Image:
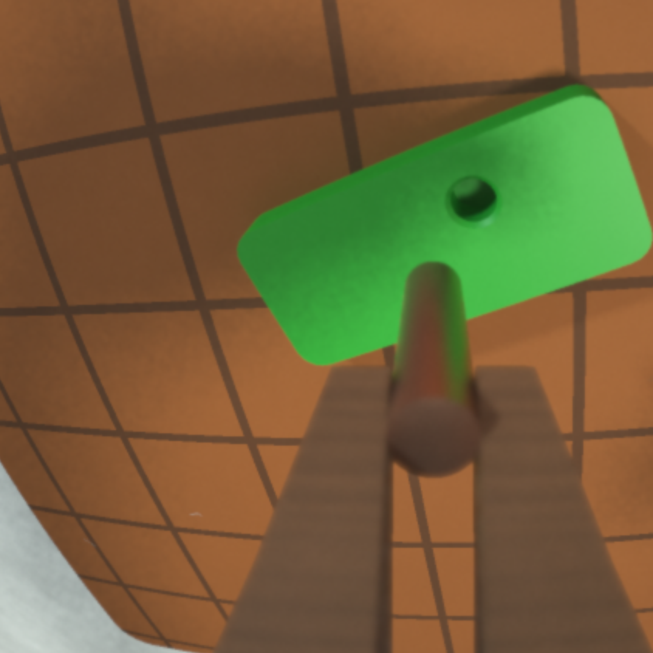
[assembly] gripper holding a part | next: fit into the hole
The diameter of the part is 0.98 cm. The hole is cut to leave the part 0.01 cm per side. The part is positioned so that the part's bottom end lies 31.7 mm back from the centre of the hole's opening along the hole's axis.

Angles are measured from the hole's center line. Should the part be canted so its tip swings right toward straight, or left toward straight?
Right
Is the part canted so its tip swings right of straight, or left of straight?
Left
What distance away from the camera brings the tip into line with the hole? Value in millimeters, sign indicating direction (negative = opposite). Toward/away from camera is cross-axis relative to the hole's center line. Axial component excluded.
-3.7
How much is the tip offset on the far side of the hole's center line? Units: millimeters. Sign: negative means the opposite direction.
3.7
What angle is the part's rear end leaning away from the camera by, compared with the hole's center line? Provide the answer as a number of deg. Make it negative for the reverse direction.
-12
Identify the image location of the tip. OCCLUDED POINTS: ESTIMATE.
(433, 288)
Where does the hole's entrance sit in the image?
(473, 202)
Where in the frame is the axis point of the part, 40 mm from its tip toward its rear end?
(433, 400)
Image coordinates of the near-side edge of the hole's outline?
(476, 180)
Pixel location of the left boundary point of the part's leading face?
(404, 284)
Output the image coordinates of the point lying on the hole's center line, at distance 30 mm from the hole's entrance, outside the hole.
(466, 269)
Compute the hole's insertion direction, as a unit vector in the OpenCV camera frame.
[0.10, -0.47, 0.88]
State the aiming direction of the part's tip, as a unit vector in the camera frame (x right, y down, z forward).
[0.00, -0.28, 0.96]
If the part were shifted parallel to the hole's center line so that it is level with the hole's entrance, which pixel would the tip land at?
(447, 214)
